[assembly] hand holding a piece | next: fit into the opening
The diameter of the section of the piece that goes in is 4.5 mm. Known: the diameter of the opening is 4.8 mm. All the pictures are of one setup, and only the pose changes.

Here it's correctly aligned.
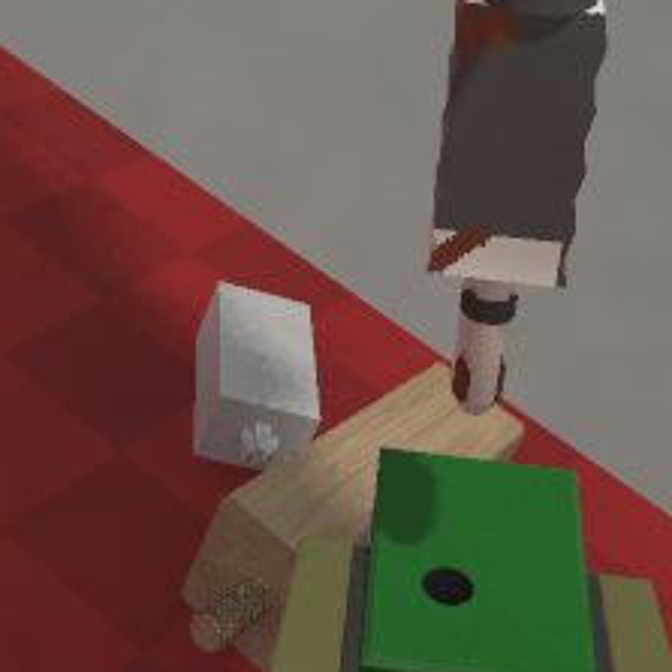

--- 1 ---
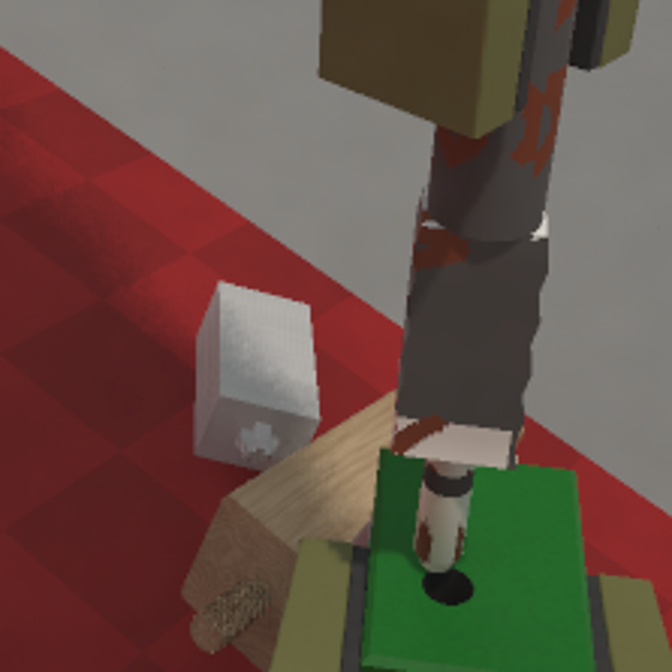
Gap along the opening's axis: 0.1 mm

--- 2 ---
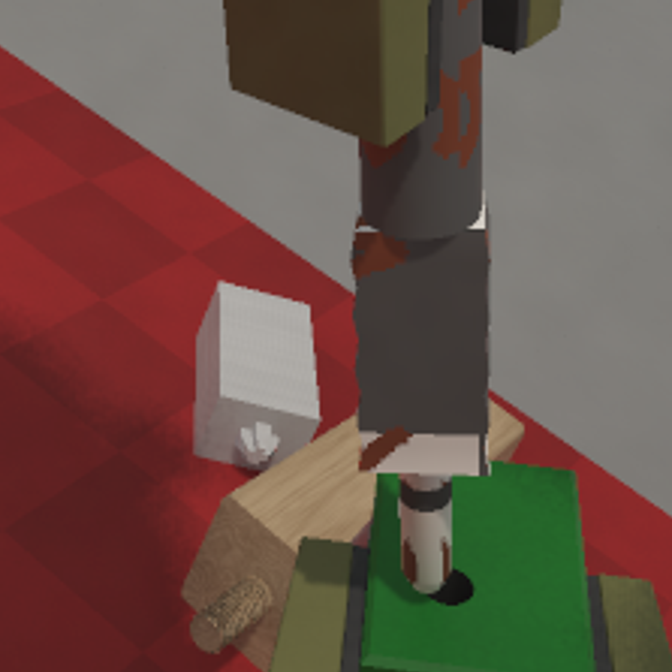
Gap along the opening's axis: 1.5 mm

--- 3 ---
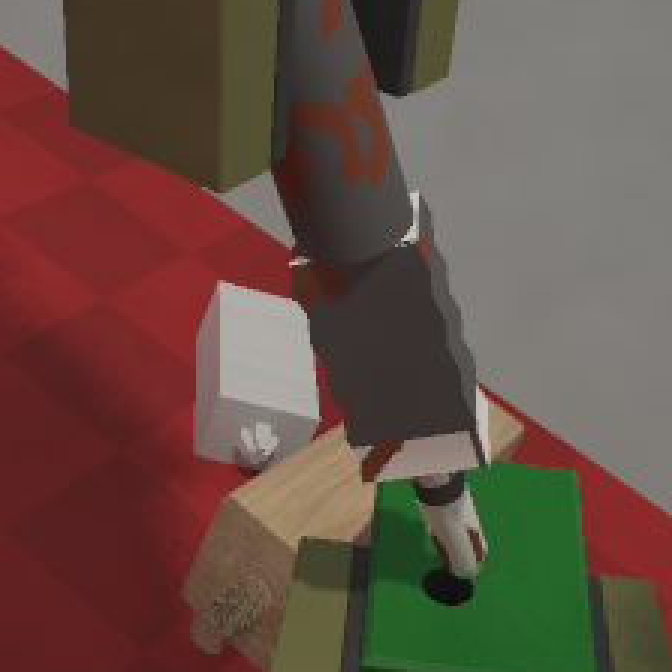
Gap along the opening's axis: 3.1 mm

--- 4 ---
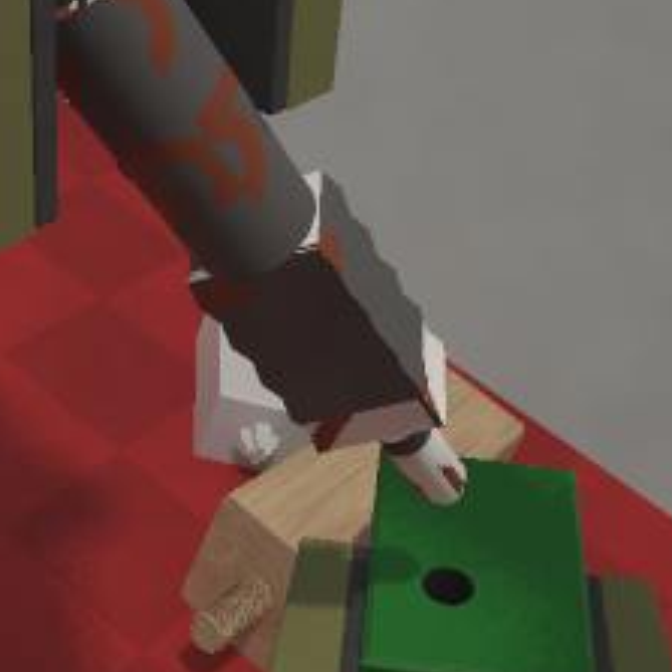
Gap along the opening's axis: 12.5 mm

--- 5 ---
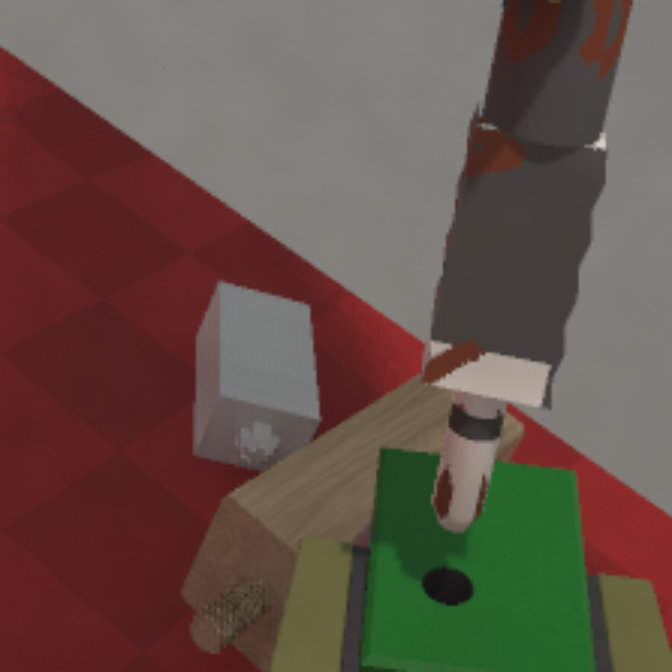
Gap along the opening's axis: 8.4 mm

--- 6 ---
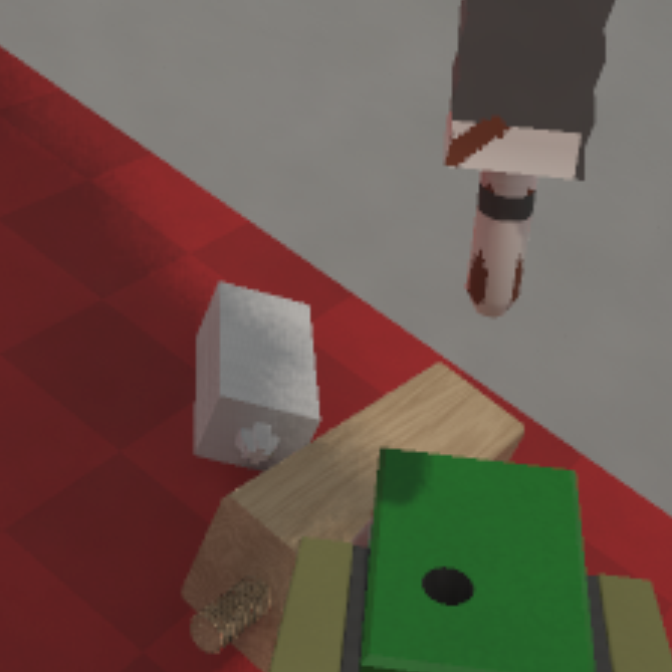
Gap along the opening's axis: 28.6 mm
